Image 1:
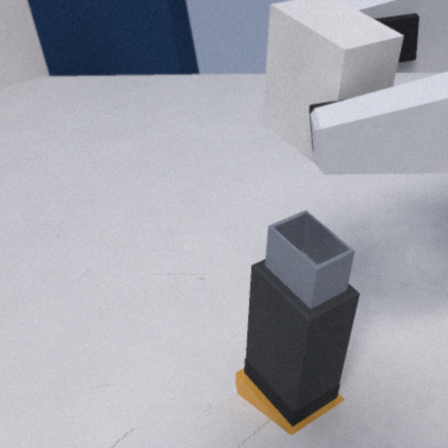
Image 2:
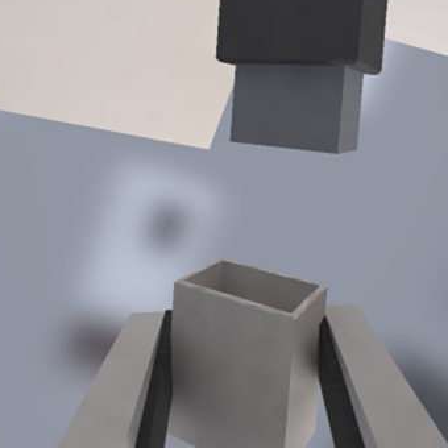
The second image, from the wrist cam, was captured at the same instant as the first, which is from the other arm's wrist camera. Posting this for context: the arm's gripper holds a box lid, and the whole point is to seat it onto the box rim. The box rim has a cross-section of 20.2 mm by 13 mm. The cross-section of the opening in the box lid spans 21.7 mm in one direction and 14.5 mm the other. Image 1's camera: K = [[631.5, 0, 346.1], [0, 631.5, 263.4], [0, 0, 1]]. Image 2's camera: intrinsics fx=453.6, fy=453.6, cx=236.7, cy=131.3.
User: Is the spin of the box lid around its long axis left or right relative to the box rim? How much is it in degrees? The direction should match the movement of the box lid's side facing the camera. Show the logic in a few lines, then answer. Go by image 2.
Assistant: Across its leading end, its midline runs from (199, 268) to (312, 300)
Matched to the box rim, that would run from (199, 268) to (312, 300)
So it's rolled about 0°
Answer: 0 degrees

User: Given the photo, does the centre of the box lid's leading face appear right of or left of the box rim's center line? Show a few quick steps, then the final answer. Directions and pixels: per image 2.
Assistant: Leading end at (252, 283), box rim at (294, 145)
Gap along the axis ≈ 26.4 mm
Pushed straight on, it lands at (262, 143)
Its miss has a component of 31.6 px left
Scale that way ≈ 5.41 px/mm
Offset = 31.6 / 5.41 = 5.8 mm
Answer: left

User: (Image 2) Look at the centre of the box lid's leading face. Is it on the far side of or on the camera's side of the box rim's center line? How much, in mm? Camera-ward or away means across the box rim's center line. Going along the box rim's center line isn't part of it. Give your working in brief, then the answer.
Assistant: Image 2: leading end at (252, 283), box rim at (294, 145)
Image 1: leading end at (320, 139), box rim at (311, 238)
Let g be the gap along the axis, d the offset away from image 2's camera, and s the offset to the right in image 2
s ≈ -5.8 mm
In image 2 it looks 26.4 mm out along the axis: 1.0 g - 0.08 d = 26.4
In image 1 it looks -1.2 mm across the axis (right is positive): -0.93 d + 0.37 s = -1.2
Solving: g = 26.3 mm, d = -1.0 mm
Answer: camera's side, 1.0 mm

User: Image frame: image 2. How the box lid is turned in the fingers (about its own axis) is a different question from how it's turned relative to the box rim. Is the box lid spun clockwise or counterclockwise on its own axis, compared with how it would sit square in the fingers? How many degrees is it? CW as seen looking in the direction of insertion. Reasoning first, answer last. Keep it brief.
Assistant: Across its leading end, its midline runs from (199, 268) to (312, 300)
Square in the fingers, that would run from (188, 278) to (315, 287)
So it's rolled about 29° counterclockwise
Answer: counterclockwise, 29 degrees
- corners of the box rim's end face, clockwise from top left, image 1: (268, 225), (306, 210), (354, 251), (317, 269)
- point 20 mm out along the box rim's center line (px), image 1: (320, 175)
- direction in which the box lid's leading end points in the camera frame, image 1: [-0.15, 0.74, 0.66]
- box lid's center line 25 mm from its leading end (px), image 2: (242, 410)
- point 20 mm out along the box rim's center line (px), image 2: (285, 251)
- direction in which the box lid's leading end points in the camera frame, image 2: [0.07, -1.00, -0.06]
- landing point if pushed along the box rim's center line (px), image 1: (308, 224)

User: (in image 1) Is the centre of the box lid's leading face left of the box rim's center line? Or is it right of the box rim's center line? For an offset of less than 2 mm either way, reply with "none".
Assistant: none

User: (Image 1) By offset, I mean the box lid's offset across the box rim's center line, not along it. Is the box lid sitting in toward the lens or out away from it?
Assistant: out

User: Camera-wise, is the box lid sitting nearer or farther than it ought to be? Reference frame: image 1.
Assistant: farther
